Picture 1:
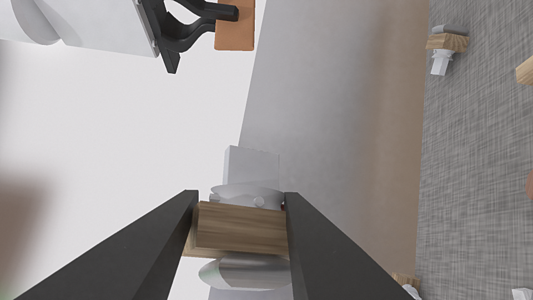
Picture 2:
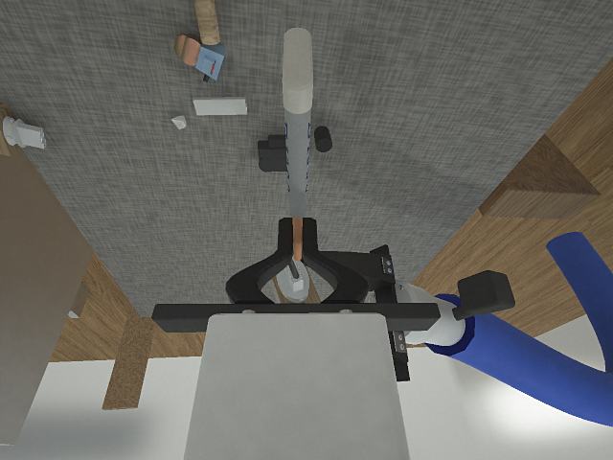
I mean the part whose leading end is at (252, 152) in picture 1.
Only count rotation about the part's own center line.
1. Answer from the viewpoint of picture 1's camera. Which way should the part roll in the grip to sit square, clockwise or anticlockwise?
Anticlockwise
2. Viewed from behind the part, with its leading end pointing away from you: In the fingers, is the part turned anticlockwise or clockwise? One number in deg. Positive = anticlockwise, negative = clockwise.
-21
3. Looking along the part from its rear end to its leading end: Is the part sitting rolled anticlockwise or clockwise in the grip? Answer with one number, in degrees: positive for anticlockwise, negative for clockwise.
-21
